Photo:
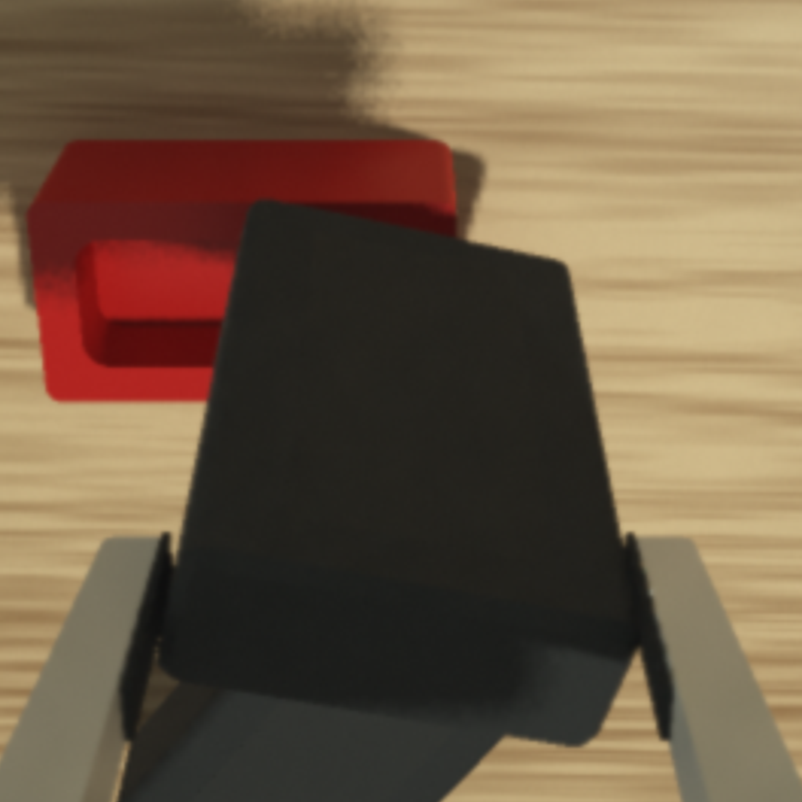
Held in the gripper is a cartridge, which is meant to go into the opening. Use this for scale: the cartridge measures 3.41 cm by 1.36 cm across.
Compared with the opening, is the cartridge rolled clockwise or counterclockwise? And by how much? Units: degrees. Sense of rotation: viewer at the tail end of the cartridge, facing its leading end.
14° clockwise
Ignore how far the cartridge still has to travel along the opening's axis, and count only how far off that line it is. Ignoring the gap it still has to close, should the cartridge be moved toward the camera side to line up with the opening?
No
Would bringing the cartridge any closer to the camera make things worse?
Yes
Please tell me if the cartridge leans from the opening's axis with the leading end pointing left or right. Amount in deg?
1° left
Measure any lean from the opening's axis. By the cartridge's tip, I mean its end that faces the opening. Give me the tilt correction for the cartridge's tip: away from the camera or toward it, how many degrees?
Away from the camera, 5°
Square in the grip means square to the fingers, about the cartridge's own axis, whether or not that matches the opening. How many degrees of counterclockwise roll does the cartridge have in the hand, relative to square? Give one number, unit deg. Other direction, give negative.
-14
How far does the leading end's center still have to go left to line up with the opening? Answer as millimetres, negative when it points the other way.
16
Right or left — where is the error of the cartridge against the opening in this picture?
Right
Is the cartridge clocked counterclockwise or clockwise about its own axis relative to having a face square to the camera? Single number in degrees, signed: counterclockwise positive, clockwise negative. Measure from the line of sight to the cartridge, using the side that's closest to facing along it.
-14
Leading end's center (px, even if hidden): (399, 276)
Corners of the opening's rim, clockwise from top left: (72, 240), (413, 240), (413, 367), (84, 367)
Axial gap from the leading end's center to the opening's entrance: 3 mm
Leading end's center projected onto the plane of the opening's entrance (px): (399, 262)
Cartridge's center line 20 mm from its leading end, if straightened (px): (398, 390)
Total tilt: 5°
